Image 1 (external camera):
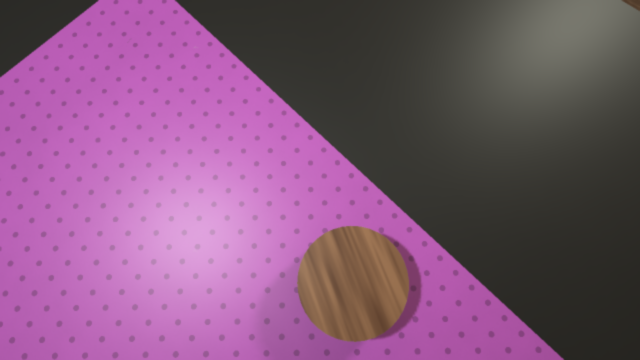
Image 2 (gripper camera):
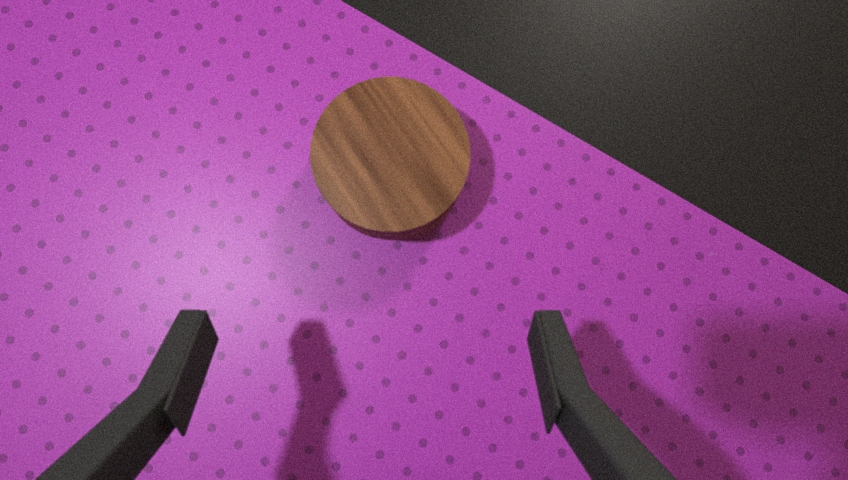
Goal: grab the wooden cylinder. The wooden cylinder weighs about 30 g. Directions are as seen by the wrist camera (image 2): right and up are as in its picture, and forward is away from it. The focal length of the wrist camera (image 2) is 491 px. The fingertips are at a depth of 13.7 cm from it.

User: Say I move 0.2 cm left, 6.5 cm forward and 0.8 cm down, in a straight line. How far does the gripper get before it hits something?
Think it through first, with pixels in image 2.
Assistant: Path of the gripper's tip: [373, 324] to [384, 318]
Height above the table: 4.4 cm to -2.1 cm
After 4.0 cm, a finger hits the table at [506, 331].
Answer: About 4.0 cm

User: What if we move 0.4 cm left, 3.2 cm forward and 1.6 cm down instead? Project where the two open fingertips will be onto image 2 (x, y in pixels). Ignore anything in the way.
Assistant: [242, 355] and [498, 355]
